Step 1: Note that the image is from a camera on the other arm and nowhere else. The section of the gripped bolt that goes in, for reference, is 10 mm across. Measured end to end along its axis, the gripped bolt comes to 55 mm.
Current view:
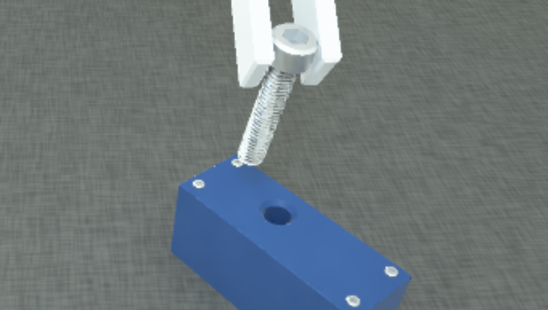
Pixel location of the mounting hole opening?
(278, 211)

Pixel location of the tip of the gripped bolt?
(250, 156)

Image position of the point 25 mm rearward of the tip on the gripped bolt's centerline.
(268, 106)

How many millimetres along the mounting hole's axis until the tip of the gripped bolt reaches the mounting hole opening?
21.5 mm

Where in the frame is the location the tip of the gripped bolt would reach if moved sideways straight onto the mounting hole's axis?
(289, 168)

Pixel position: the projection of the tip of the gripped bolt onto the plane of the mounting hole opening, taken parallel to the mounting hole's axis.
(241, 199)

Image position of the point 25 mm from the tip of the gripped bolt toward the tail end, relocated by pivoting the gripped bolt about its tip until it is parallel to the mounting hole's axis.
(261, 100)

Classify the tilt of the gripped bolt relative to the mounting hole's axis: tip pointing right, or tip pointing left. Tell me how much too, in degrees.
7 deg left

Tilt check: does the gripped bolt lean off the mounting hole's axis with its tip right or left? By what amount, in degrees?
7 deg left

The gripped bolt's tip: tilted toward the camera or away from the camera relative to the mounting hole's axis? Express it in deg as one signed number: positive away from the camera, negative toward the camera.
6

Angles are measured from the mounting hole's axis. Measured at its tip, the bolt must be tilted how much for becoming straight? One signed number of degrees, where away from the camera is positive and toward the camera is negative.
-6°

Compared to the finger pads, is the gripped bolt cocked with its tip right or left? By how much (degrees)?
5 deg left

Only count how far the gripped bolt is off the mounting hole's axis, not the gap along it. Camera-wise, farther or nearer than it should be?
Farther

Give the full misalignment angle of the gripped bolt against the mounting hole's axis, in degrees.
9
